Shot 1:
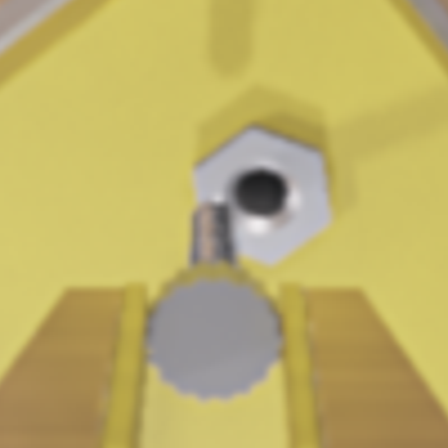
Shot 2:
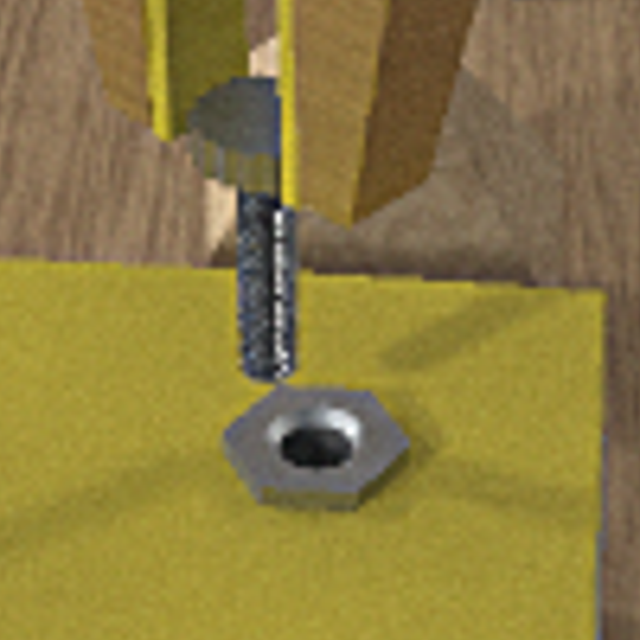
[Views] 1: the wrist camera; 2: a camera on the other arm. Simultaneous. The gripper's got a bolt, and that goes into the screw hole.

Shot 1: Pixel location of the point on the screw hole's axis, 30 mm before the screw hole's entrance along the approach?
[269, 311]
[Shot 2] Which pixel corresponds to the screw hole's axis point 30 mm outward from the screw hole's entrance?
[317, 186]
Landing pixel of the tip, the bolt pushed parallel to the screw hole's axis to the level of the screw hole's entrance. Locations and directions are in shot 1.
[214, 200]
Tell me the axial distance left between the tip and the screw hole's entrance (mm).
6
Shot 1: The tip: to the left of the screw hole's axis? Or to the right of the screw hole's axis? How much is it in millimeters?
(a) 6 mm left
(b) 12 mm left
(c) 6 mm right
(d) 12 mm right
a
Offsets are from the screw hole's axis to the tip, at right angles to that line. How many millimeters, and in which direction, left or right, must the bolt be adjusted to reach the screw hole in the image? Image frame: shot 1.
6 mm, right
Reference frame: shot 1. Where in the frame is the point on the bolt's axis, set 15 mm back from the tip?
[214, 275]
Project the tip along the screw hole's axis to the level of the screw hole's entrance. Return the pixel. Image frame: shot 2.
[269, 413]
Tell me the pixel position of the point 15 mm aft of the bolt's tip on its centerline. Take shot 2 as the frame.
[267, 243]
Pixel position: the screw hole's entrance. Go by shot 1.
[262, 197]
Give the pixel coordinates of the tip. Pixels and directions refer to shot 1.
[214, 219]
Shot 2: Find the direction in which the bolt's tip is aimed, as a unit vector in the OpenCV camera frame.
[0.01, 0.64, 0.77]
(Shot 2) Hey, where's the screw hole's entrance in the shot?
[316, 437]
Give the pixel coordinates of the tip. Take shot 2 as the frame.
[268, 366]
